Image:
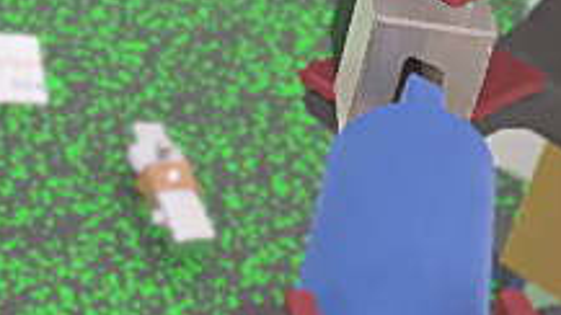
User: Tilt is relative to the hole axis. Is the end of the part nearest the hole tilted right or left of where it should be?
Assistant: right
